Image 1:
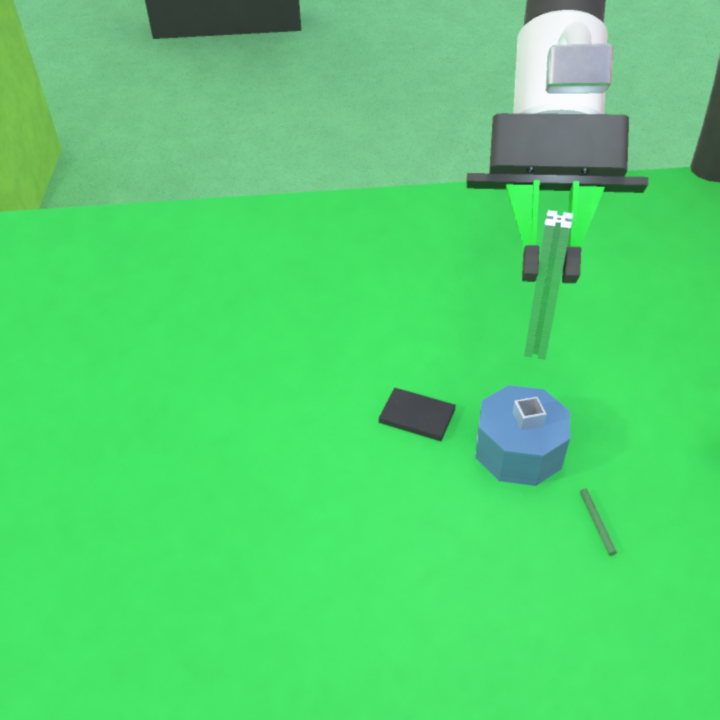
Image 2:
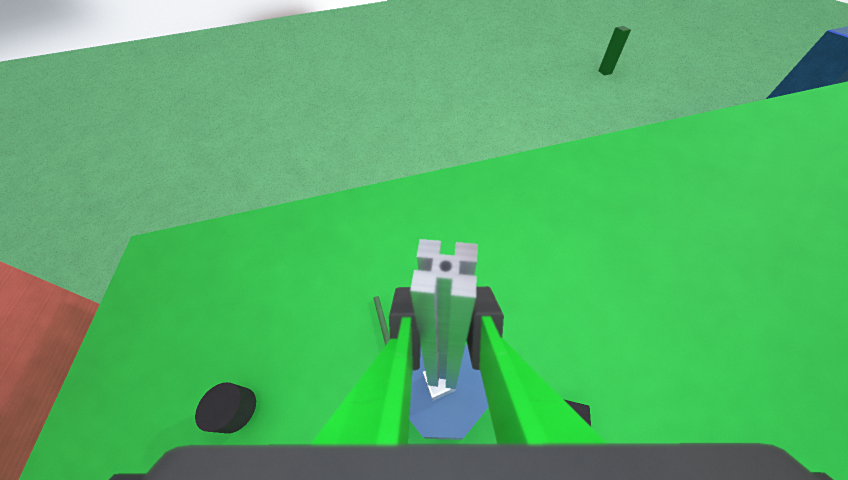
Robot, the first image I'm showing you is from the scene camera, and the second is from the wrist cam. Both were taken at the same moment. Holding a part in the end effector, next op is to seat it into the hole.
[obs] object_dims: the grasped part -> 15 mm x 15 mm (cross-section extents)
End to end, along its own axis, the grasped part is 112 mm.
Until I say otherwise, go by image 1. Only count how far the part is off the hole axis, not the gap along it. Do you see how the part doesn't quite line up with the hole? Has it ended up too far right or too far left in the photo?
It's ended up too far left.
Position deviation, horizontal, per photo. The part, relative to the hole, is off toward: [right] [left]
Left
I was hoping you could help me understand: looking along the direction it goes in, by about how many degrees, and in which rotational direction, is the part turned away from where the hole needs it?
29° clockwise
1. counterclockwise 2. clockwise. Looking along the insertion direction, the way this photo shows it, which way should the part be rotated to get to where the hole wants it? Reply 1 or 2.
1
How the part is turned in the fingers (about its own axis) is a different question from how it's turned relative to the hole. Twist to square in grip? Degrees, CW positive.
-8°
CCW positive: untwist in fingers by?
+8°
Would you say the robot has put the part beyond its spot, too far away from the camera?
Yes
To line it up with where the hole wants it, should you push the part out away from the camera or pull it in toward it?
Pull in
